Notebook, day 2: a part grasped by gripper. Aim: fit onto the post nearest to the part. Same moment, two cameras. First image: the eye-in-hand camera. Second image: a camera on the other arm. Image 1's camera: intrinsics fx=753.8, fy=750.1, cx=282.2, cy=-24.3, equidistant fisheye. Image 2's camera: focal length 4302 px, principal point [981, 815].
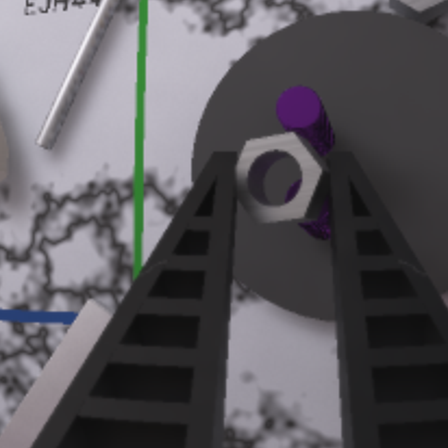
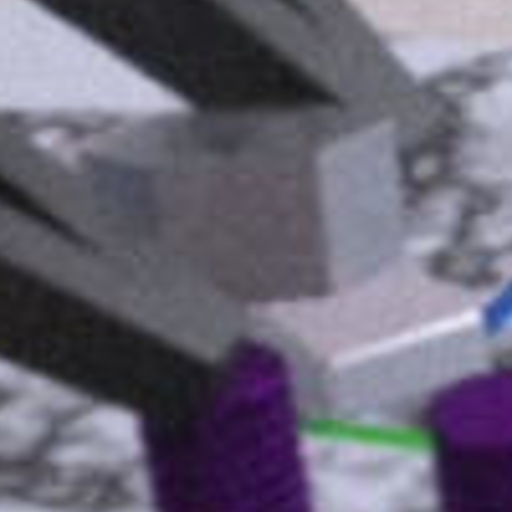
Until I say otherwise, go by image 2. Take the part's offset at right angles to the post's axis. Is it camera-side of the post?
No.

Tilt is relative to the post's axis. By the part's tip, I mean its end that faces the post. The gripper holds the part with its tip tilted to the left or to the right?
The tip is tilted to the left.

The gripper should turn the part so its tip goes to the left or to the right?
So the tip goes to the right.

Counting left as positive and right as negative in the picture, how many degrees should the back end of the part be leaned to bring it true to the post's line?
3°

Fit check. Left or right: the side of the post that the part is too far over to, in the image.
Right

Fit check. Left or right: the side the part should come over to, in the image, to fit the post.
Left

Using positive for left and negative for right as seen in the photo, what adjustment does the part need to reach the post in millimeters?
+3.8 mm

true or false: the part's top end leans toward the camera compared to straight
false

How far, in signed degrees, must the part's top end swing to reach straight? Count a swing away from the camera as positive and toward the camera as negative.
-10°
